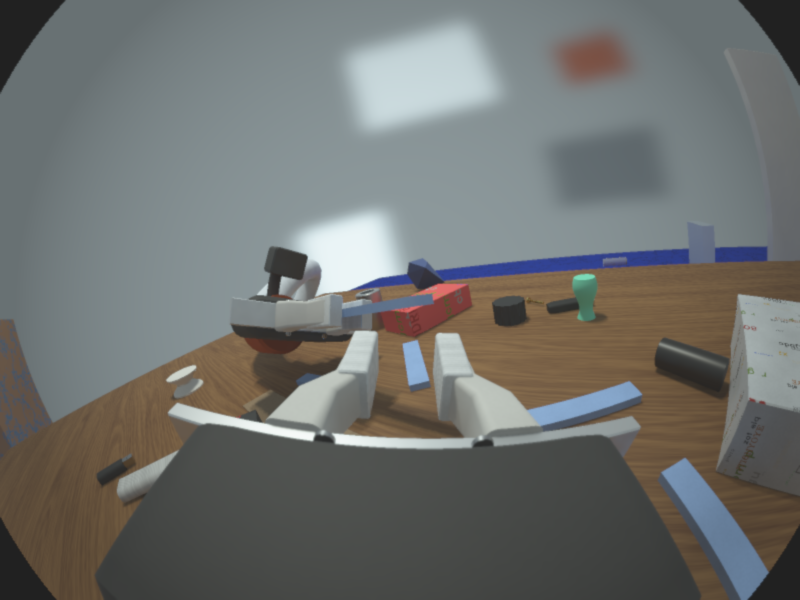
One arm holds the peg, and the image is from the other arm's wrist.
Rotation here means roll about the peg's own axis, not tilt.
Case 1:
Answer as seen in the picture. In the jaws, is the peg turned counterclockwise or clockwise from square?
Counterclockwise
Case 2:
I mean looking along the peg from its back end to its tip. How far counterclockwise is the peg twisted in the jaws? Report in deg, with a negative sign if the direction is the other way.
-12
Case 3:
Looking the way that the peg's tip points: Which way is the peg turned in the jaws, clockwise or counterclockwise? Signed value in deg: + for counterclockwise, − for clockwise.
-12
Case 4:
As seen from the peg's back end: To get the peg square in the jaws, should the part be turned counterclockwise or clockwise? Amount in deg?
Counterclockwise, 12°
